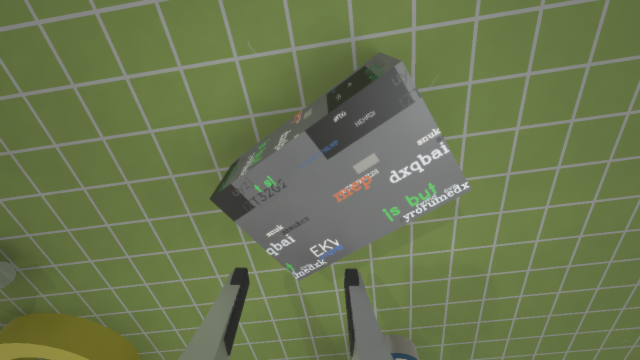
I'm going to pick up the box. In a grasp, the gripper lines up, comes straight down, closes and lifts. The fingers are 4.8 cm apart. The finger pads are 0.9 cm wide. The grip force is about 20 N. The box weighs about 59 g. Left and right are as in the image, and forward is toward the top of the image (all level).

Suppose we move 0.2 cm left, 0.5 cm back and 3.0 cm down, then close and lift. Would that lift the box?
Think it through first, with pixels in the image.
Open fingertips: (257, 242) and (336, 243)
Their height above the table: 1.2 cm
Way in: clear.
The fingers overlap it by 2.7 cm from their tips.
They meet a corner or a slope.
That's too steep for friction to hold.
Answer: No.

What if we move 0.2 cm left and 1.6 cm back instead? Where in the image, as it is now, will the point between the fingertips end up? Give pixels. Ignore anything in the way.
(293, 297)

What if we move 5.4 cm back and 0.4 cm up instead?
(299, 346)

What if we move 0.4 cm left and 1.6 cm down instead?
(292, 252)

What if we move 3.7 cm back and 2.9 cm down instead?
(302, 280)

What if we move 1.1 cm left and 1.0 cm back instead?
(275, 289)

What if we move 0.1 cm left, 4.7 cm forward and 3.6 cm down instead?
(295, 161)
